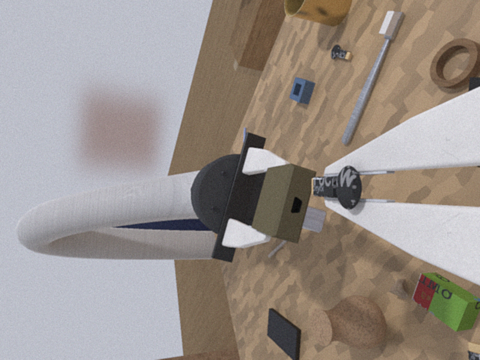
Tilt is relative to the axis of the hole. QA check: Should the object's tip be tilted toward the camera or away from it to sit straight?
The tip should be tilted 3° toward the camera.
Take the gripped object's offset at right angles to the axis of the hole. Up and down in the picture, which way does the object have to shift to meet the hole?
Down
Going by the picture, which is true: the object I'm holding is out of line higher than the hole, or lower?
higher
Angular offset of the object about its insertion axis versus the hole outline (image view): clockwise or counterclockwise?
counterclockwise
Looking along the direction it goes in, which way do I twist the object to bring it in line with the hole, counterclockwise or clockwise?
Twist it 16° clockwise.
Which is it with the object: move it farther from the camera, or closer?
Move it closer to the camera, 4 mm.
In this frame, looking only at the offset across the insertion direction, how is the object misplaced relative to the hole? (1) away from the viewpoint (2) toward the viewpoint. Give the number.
1
